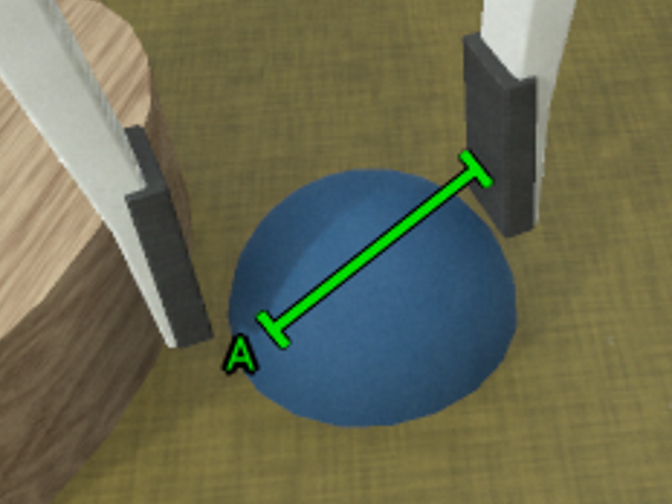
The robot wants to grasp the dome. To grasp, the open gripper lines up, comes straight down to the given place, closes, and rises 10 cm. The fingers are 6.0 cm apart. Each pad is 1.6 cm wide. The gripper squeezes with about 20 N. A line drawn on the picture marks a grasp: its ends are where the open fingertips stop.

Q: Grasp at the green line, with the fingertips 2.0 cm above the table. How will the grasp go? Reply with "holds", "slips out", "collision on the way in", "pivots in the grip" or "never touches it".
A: slips out
